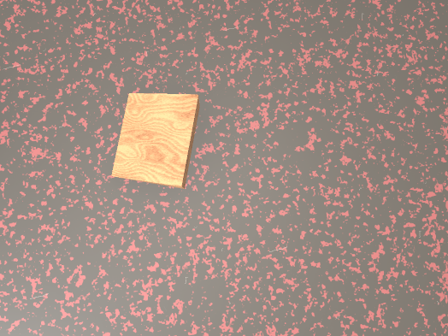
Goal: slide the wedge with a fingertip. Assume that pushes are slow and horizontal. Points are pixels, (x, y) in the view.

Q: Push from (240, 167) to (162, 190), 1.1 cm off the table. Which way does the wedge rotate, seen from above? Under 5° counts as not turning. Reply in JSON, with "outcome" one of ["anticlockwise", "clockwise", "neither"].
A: {"outcome": "clockwise"}
